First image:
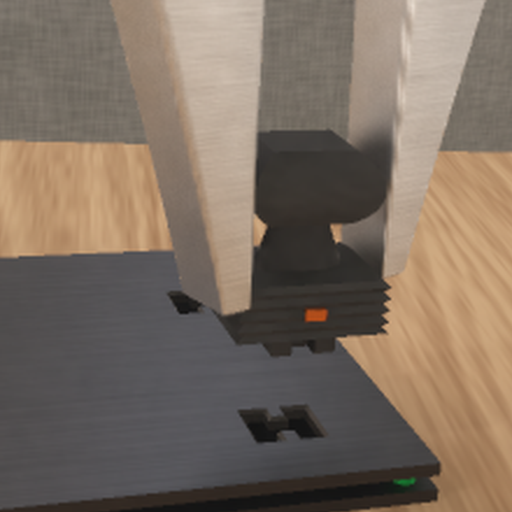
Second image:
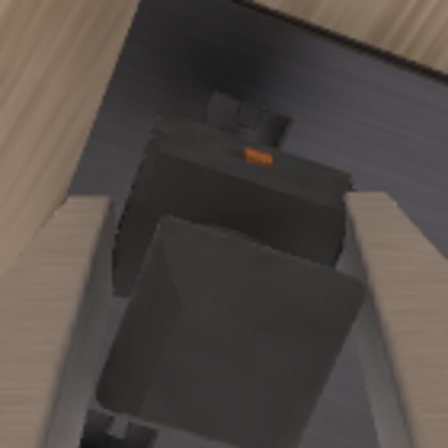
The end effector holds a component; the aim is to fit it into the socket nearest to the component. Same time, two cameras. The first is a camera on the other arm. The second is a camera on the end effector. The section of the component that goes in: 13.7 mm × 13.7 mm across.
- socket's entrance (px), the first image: (282, 423)
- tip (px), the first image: (292, 342)
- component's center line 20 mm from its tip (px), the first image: (297, 250)
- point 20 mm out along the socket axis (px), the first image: (287, 335)
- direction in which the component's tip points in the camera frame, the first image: [-0.07, 0.90, 0.43]
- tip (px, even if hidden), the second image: (228, 194)
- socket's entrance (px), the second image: (239, 142)
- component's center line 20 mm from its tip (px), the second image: (228, 266)
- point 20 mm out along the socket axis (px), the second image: (240, 197)
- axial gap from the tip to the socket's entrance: 17.8 mm
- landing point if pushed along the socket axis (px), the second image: (228, 145)
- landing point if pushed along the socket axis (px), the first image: (288, 419)
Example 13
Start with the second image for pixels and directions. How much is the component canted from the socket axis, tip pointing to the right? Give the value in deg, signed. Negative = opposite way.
0
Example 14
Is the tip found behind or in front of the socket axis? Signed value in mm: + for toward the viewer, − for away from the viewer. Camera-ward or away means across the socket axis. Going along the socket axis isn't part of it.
-0.6
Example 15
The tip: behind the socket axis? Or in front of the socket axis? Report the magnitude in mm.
0.6 mm behind
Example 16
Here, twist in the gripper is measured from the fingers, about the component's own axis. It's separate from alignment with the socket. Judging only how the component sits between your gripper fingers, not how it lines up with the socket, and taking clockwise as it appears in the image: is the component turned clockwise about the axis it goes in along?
Yes
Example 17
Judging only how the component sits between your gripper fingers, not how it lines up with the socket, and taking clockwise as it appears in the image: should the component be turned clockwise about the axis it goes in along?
No
